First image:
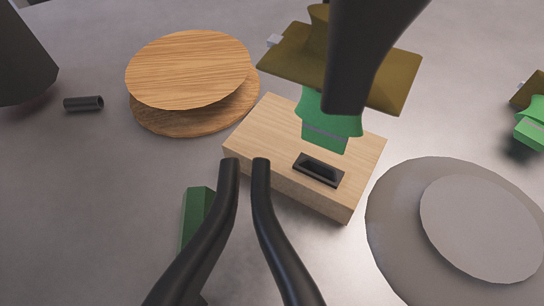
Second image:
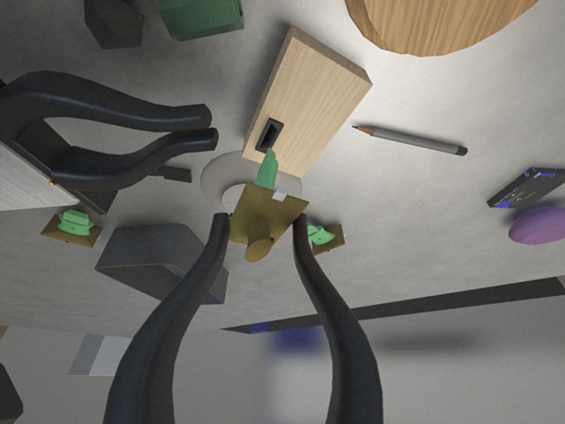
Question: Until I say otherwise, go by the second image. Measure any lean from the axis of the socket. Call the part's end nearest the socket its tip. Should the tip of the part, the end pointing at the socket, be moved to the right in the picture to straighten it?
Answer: No
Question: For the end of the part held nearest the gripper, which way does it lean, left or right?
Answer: left
